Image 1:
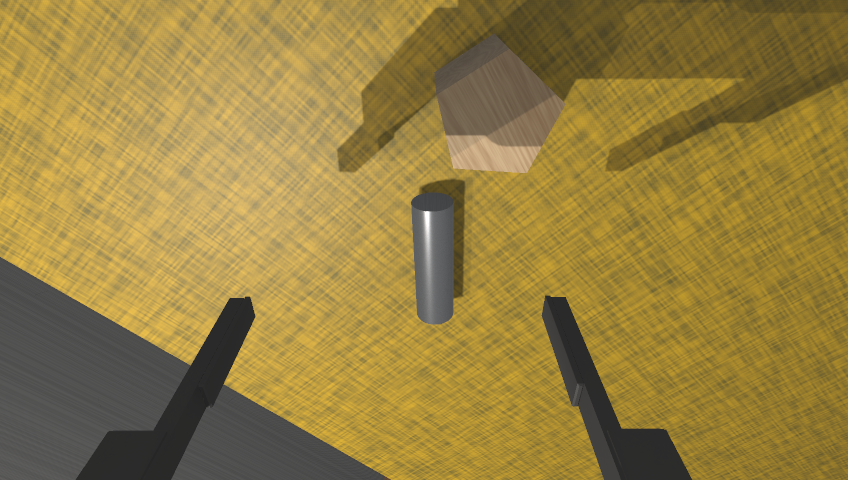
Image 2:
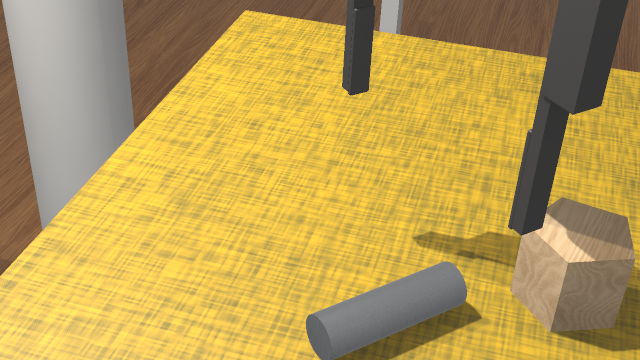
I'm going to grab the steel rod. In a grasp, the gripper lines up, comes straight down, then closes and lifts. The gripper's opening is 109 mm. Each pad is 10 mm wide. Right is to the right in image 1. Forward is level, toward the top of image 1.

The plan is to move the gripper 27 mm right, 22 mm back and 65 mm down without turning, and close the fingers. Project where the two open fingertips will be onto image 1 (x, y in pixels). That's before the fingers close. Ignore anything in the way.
[353, 258] and [561, 257]

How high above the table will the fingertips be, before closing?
10 mm

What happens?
It's held firmly, and lifts cleanly.

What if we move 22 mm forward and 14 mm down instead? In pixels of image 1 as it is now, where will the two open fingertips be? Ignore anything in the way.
[253, 237] and [543, 235]

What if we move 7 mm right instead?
[272, 306] and [562, 305]
